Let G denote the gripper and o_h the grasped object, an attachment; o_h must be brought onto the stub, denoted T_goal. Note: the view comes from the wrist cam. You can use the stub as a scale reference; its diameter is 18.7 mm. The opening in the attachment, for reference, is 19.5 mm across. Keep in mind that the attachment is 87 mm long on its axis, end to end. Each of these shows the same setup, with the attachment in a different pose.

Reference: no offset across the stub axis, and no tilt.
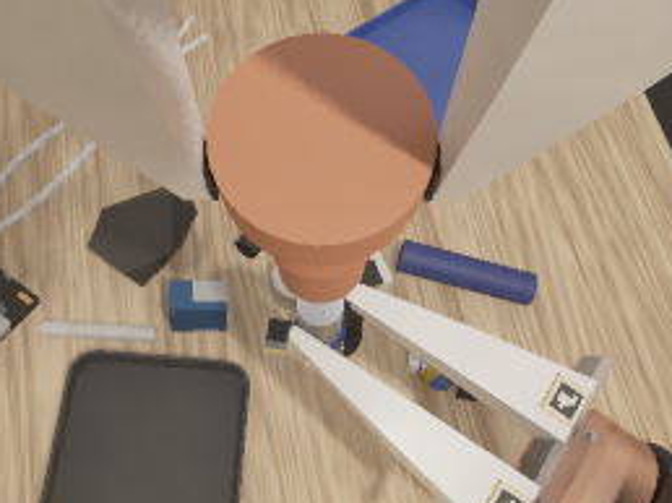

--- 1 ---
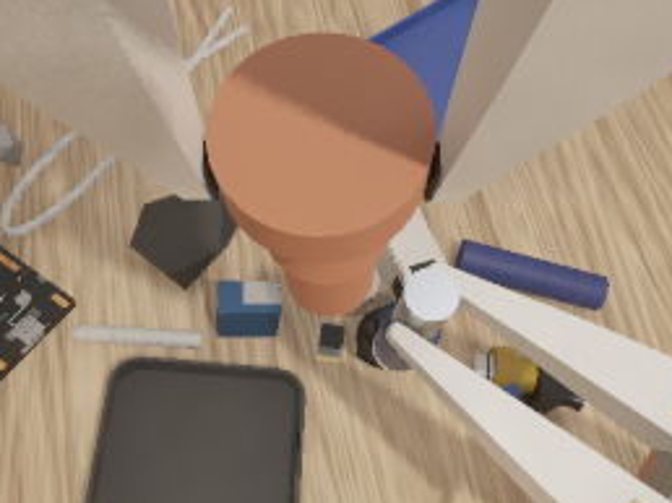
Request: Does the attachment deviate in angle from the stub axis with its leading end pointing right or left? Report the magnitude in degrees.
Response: right, 3°

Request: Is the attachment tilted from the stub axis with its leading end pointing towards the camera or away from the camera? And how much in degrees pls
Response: towards, 2°

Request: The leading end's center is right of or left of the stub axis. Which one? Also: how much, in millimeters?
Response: left, 33.2 mm

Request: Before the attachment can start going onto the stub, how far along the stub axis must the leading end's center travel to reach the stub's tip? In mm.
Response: Unclear from this far: about 6 to 31 mm. A closer look would settle it.

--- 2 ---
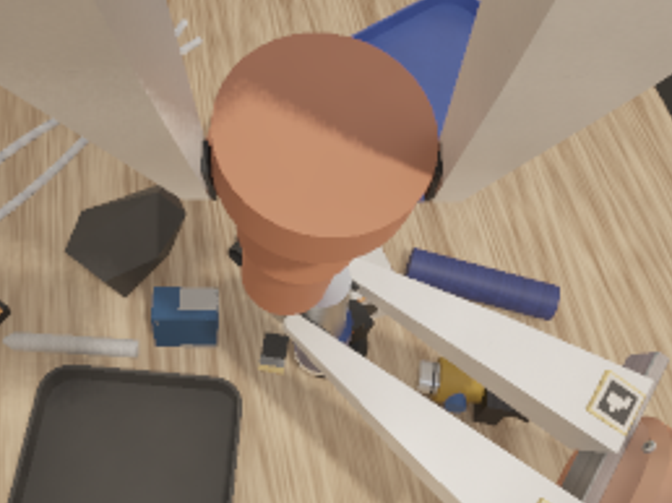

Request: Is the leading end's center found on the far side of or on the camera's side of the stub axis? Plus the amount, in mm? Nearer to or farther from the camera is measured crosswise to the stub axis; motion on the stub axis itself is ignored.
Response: camera's side, 1.2 mm

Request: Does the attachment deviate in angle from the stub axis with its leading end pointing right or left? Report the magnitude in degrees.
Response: left, 8°

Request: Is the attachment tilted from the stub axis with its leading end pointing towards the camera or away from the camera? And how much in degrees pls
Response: away, 1°

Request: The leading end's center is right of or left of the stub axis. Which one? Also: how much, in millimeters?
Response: left, 11.4 mm

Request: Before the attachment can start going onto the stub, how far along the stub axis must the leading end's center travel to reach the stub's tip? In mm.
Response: Unclear from this far: about 0 to 21 mm. A closer look would settle it.

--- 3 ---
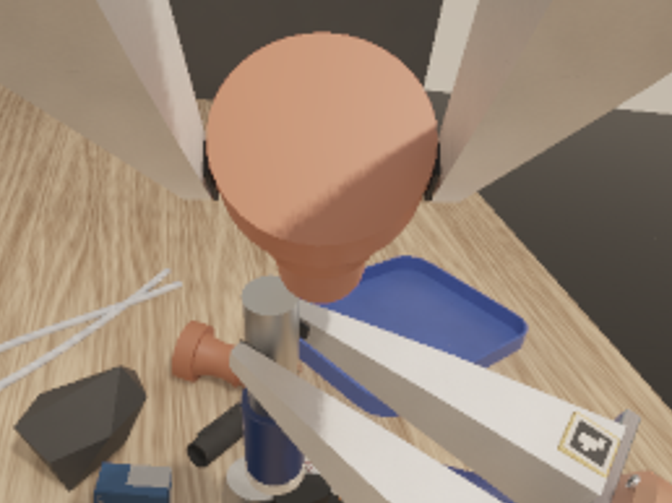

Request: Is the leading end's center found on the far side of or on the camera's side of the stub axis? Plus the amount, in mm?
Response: camera's side, 0.5 mm

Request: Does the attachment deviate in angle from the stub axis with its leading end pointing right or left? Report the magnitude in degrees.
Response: right, 2°

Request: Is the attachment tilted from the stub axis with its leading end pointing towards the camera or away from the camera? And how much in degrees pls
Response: away, 33°

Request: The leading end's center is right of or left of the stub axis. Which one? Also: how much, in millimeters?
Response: right, 15.8 mm
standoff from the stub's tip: 15.2 mm

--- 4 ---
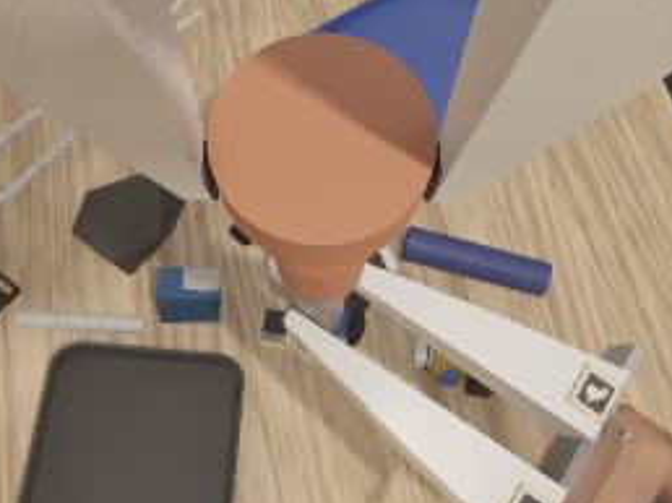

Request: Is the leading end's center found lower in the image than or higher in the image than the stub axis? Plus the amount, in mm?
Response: 0.0 mm

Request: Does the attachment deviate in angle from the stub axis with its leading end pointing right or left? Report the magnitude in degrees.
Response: 0°

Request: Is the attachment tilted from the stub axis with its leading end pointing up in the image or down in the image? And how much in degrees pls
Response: 0°

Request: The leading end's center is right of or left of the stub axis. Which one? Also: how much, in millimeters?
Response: 0.0 mm

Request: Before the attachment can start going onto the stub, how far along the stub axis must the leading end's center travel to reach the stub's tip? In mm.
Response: Unclear when looking along the axis: about 10 to 36 mm. A look from the side would settle it.

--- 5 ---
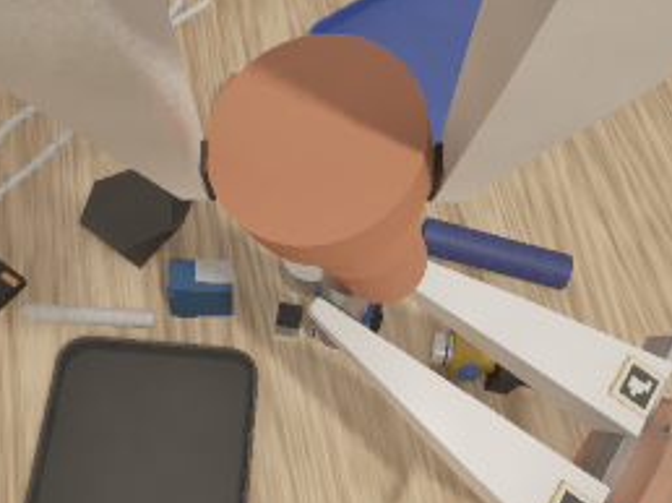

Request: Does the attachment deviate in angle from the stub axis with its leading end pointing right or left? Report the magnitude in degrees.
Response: right, 14°

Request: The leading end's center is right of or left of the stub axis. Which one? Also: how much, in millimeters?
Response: right, 9.5 mm

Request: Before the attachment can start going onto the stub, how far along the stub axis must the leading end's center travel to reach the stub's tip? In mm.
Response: Unclear from this far: about 0 to 22 mm. A closer look would settle it.
